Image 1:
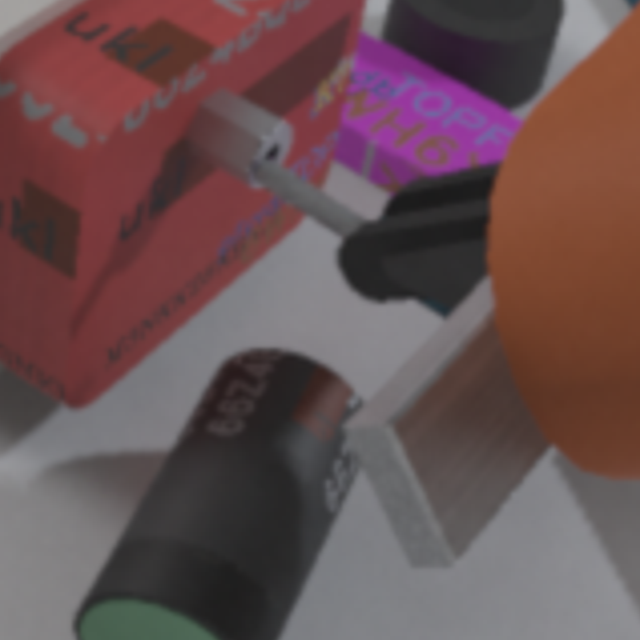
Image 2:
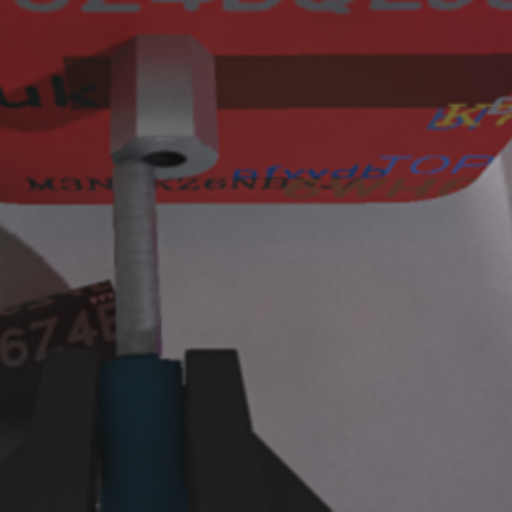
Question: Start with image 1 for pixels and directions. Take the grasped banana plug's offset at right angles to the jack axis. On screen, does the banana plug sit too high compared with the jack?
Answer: No
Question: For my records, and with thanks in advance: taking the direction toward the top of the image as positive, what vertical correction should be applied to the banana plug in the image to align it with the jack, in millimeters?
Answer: +2.2 mm
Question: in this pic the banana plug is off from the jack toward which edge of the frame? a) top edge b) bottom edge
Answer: b
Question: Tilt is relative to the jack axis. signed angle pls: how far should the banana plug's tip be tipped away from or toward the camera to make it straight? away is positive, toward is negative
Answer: +5°
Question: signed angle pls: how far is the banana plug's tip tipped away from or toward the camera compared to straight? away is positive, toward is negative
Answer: -5°
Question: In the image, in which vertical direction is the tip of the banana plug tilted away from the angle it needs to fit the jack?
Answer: Up
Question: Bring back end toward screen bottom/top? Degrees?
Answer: Toward screen top, 3°
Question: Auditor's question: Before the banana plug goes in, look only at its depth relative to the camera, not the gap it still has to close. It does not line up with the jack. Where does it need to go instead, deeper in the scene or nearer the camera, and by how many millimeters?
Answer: Deeper in the scene, 2.1 mm
